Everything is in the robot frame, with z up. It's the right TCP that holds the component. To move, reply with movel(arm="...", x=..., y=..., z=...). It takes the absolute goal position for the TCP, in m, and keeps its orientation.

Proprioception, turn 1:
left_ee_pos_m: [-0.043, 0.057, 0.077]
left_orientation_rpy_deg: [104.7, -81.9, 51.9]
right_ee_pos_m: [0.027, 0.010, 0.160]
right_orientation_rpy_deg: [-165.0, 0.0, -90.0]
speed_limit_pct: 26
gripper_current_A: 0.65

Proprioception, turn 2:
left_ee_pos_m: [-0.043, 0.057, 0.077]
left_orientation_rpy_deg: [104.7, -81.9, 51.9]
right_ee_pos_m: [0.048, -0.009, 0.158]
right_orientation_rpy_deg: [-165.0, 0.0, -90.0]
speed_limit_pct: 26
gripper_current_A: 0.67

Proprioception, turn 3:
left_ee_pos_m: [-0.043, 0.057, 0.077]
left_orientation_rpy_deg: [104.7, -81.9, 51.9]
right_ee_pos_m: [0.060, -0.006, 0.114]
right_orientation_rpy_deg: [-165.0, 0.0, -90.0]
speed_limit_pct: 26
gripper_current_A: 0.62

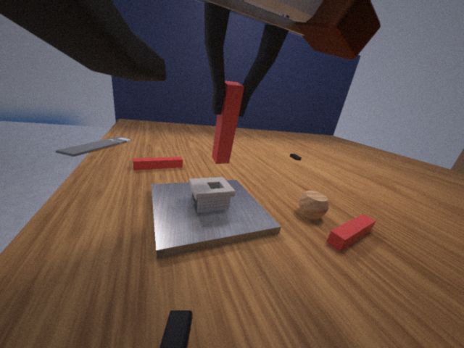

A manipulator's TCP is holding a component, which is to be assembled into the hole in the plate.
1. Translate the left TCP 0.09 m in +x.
movel(arm="left", x=0.047, y=0.057, z=0.077)

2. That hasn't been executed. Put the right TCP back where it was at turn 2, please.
movel(arm="right", x=0.048, y=-0.009, z=0.158)
